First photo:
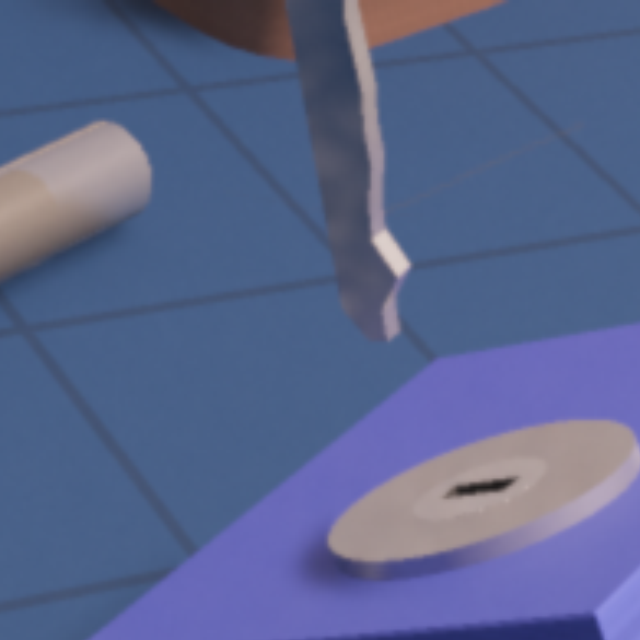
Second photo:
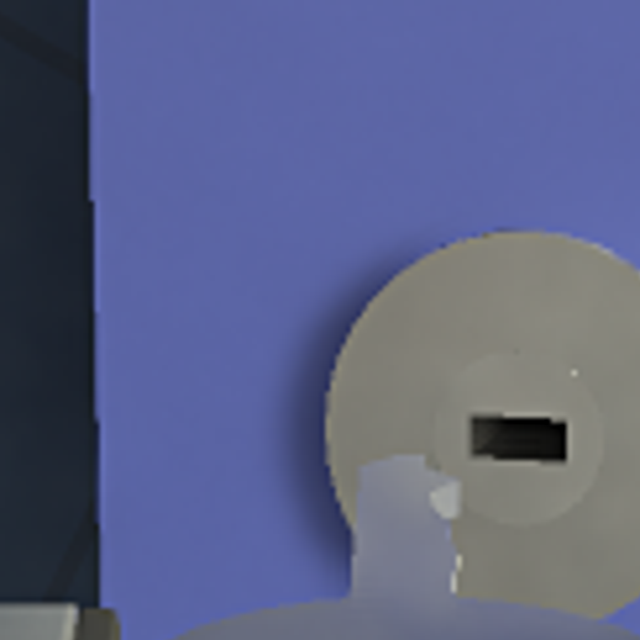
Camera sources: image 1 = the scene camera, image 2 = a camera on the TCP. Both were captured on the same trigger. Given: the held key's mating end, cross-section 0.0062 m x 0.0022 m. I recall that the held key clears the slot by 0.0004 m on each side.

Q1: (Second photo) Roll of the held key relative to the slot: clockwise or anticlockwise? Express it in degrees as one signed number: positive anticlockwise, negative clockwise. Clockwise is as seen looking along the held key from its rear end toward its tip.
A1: 1
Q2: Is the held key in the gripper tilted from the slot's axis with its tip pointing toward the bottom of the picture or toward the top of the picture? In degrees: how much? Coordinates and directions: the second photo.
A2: Up, 4°
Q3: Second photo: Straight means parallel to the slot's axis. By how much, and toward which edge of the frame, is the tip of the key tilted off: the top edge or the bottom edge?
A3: 4° toward the top edge
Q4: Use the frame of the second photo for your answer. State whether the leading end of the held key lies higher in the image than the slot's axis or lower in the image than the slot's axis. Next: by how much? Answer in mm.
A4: Higher, 0.1 mm
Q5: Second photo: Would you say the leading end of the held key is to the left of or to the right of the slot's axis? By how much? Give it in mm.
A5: Left, 4.2 mm
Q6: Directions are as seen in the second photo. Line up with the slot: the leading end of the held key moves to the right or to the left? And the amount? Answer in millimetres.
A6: Right, 4.2 mm
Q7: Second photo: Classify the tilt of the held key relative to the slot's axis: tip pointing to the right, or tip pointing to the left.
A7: Left
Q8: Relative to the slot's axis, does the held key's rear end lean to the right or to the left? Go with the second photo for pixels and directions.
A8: Right
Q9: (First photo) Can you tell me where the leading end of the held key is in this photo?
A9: [384, 335]
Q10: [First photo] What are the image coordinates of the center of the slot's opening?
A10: [479, 488]
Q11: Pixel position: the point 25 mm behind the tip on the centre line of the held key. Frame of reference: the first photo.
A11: [336, 63]
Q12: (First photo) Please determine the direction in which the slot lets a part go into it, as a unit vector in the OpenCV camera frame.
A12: [0.37, 0.86, 0.34]
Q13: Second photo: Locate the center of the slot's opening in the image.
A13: [517, 438]
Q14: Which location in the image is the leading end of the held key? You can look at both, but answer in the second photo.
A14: [409, 472]
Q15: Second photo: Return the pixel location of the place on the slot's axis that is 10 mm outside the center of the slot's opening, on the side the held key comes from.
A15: [489, 462]
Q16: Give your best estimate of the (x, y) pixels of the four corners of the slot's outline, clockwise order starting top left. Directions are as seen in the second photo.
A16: [469, 414], [568, 420], [566, 463], [468, 457]
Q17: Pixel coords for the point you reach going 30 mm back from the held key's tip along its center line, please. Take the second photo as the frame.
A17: [409, 611]
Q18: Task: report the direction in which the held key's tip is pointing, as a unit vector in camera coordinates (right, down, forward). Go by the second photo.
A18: [0.00, -0.38, 0.92]
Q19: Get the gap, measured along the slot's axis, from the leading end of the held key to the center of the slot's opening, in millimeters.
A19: 15.3 mm
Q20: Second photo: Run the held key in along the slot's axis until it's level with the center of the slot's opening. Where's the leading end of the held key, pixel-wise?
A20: [459, 435]
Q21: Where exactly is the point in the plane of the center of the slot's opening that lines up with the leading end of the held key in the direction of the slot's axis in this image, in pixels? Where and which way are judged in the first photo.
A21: [439, 493]
